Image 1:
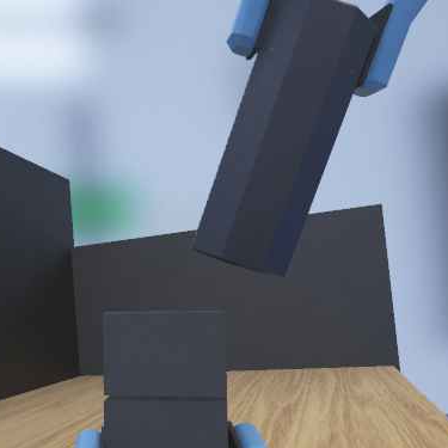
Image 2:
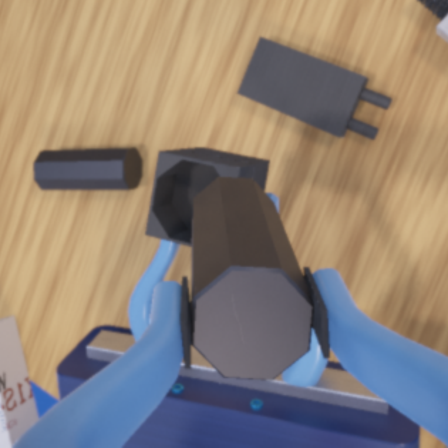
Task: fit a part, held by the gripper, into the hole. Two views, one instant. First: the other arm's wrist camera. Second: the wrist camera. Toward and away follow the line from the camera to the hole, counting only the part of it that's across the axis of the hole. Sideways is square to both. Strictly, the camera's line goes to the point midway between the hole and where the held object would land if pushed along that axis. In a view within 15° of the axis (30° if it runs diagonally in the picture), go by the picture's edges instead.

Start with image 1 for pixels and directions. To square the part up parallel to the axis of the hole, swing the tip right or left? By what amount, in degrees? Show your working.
Tip at (235, 263)
50 mm back along its center line: (299, 82)
If it were straight, that would be at (230, 87)
The difference has a component of 65.0 px right
At about 3.79 px/mm, that's 65.0 / 3.79 = 17.2 mm
Its rear end leans asin(17.2 / 50) = 20° that way, so its tip points left
Answer: 20 degrees right
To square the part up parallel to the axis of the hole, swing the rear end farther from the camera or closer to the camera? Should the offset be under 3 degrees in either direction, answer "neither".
Farther
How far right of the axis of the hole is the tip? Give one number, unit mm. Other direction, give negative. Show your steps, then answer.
Tip at (235, 263), hole at (168, 311)
Gap along the axis ≈ 13.2 mm
Pushed straight in, it lands at (236, 310)
Its miss has a component of 68.0 px right
Scale that way ≈ 3.63 px/mm
Offset = 68.0 / 3.63 = 18.7 mm
Answer: 18.7
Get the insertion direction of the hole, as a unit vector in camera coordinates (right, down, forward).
[0.01, 1.00, -0.05]
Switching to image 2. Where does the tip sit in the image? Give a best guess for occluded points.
(232, 215)
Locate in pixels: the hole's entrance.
(191, 202)
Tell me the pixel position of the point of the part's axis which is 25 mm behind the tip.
(238, 247)
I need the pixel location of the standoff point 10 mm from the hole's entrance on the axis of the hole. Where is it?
(181, 205)
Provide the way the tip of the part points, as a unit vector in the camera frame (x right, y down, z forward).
[0.02, -0.17, 0.99]
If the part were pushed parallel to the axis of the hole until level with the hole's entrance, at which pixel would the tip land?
(242, 210)
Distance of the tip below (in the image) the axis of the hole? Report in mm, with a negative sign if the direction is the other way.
9.4
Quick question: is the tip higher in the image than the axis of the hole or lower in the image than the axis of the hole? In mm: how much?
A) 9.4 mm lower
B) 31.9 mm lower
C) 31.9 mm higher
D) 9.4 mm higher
A
